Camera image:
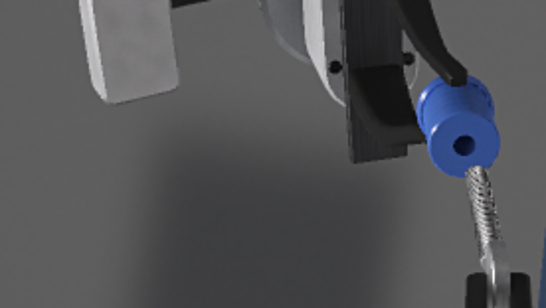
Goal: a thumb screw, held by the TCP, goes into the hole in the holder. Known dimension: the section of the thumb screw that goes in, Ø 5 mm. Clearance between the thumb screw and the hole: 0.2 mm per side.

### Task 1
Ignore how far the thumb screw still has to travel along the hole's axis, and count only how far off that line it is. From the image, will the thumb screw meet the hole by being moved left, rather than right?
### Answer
Yes

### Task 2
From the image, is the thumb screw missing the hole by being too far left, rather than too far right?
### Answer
No

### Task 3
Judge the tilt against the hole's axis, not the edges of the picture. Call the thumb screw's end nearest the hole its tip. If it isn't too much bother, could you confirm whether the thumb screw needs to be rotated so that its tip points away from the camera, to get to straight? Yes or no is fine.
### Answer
Yes

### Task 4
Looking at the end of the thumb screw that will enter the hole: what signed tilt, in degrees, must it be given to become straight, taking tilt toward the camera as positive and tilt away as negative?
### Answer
-10°

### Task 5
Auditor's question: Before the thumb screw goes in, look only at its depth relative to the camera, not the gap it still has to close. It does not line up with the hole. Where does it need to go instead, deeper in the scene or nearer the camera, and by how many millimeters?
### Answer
Deeper in the scene, 1 mm

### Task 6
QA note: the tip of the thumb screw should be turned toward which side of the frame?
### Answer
Left

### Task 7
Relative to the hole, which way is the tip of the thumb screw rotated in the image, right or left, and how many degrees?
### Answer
Right, 3 degrees
